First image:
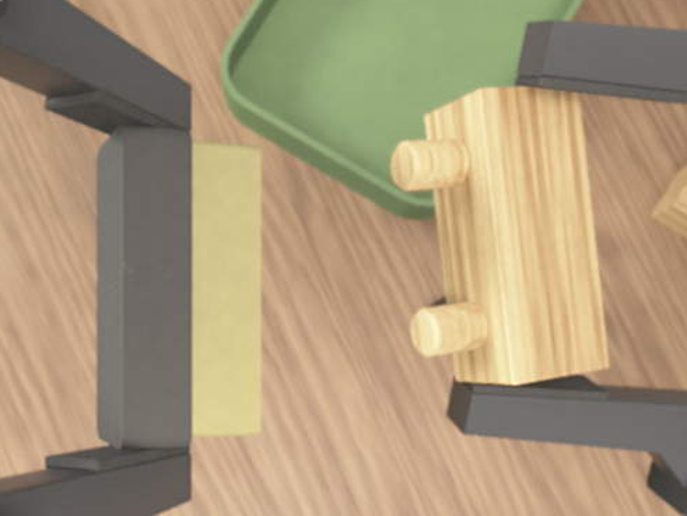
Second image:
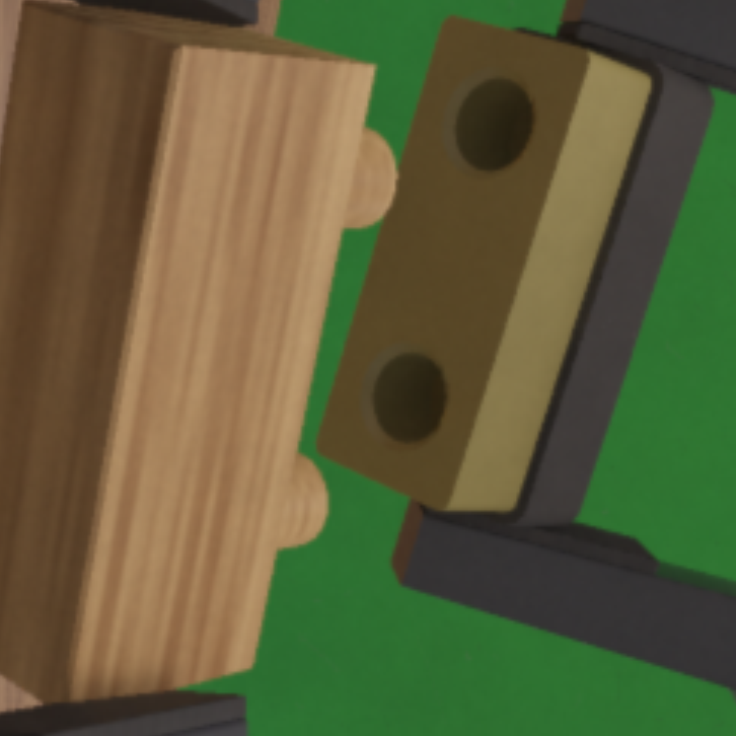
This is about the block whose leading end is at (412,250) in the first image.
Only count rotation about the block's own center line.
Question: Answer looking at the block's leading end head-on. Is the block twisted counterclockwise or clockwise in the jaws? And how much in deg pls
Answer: Counterclockwise, 20°
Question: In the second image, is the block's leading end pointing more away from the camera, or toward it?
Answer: Away
